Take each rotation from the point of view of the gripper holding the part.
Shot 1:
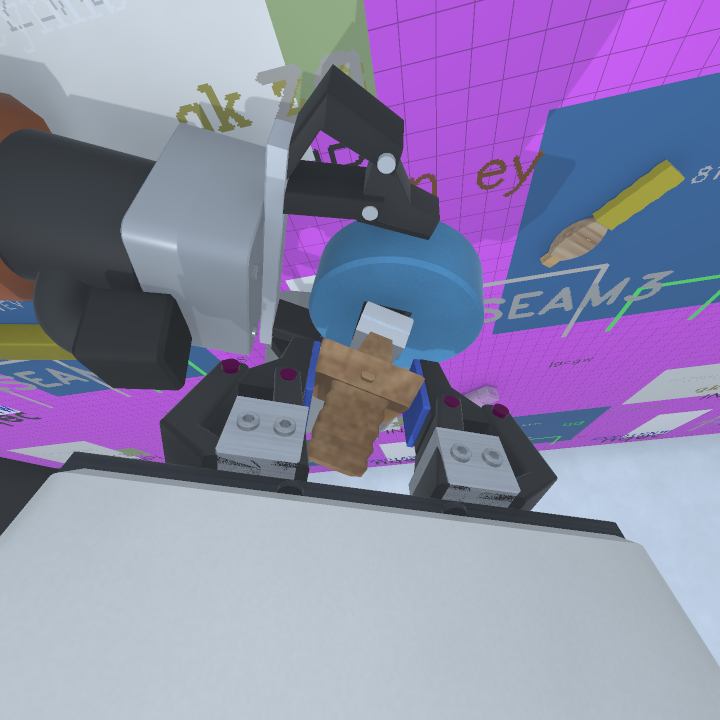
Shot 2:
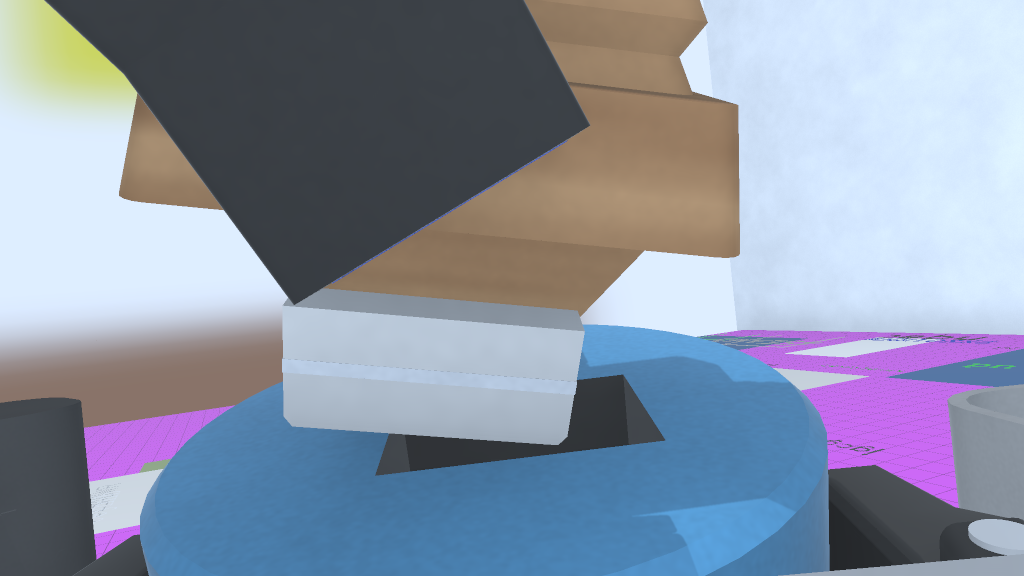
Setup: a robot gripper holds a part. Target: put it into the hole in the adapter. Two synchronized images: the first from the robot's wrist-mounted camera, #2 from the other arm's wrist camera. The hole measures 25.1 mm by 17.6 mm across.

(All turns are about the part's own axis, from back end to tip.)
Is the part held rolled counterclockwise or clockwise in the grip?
Counterclockwise
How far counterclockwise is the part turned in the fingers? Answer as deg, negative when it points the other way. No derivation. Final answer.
1.9
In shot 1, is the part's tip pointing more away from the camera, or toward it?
Away
